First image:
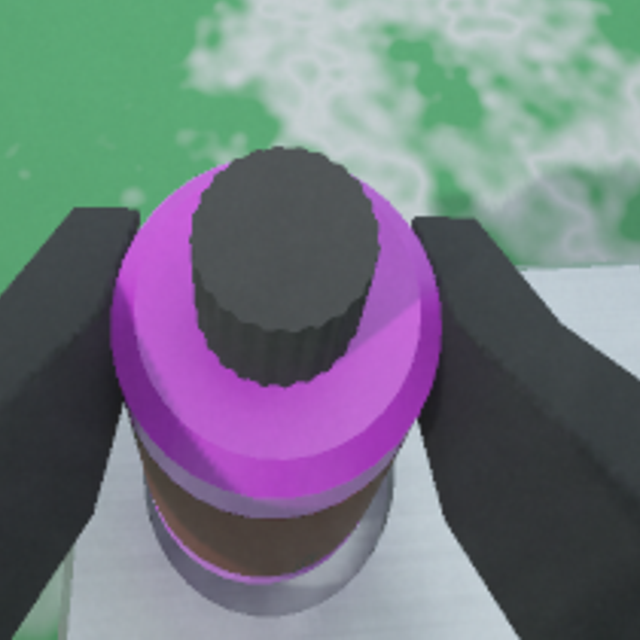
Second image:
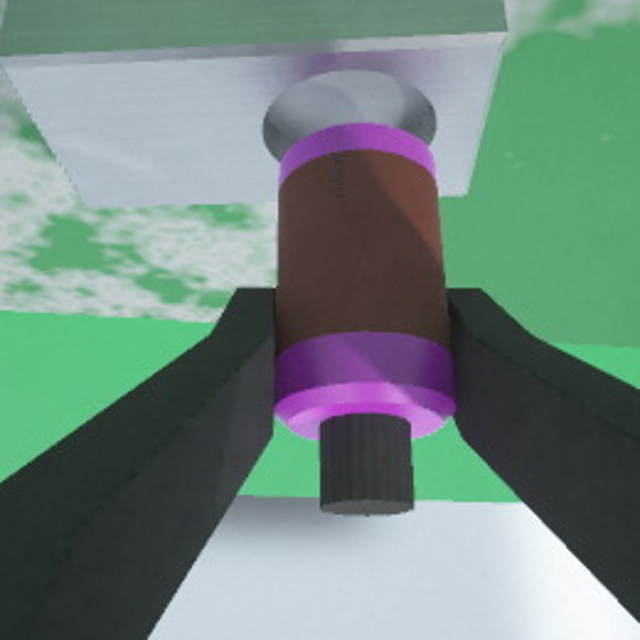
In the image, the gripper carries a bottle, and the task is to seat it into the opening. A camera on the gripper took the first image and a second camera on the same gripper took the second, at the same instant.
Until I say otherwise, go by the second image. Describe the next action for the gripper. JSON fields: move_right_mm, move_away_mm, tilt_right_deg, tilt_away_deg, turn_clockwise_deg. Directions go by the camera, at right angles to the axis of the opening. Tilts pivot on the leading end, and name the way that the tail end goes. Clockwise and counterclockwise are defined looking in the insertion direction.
{"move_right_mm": -1.1, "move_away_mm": 0.0, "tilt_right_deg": 0, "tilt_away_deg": 0, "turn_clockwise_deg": 0}
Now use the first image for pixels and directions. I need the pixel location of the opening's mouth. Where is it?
(270, 458)
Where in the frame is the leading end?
(262, 444)
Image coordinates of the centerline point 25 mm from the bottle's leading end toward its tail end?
(269, 378)
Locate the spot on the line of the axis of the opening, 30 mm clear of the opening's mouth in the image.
(280, 384)
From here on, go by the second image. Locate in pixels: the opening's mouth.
(348, 132)
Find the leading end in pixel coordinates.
(356, 164)
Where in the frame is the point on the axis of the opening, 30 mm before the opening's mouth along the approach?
(353, 284)
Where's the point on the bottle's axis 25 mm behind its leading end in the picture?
(360, 294)
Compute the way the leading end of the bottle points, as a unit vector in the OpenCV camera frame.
[0.01, -0.91, 0.41]
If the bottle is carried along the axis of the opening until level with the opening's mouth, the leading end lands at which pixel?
(354, 132)
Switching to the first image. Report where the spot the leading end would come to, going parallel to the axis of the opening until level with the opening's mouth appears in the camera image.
(261, 459)
